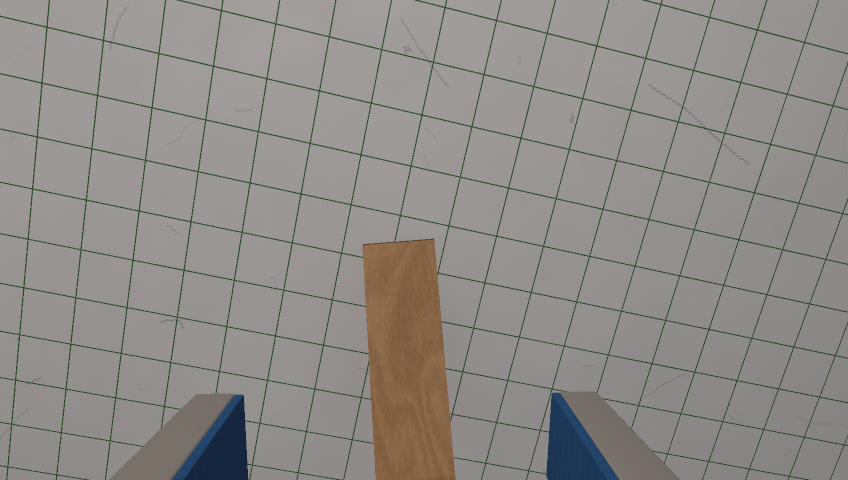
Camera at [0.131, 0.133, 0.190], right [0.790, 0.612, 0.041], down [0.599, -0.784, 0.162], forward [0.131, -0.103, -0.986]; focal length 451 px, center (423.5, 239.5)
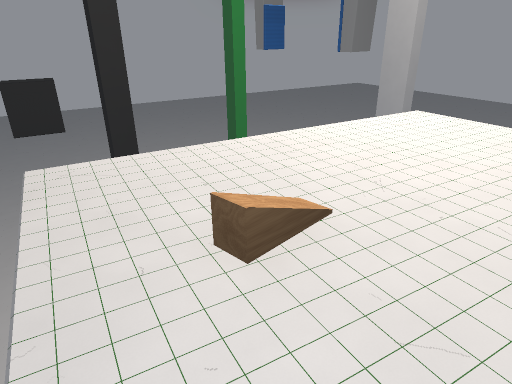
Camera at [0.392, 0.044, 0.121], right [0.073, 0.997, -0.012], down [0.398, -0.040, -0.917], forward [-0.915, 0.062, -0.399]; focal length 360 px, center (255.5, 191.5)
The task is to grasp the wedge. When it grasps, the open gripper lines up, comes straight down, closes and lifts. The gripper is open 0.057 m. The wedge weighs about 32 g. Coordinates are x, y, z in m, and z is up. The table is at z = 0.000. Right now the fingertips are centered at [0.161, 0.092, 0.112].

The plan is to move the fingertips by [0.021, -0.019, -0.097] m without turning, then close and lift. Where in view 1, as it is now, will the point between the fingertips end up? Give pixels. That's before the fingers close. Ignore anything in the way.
[415, 359]

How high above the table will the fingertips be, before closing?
0.015 m

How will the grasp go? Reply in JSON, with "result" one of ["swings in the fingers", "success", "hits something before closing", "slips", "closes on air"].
{"result": "success"}

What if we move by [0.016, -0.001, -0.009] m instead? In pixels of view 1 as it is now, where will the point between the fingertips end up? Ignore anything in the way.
[456, 456]

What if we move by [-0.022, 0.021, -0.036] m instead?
[381, 245]

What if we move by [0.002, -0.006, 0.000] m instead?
[387, 465]

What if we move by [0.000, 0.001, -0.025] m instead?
[403, 371]

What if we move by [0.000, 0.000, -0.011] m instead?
[400, 405]
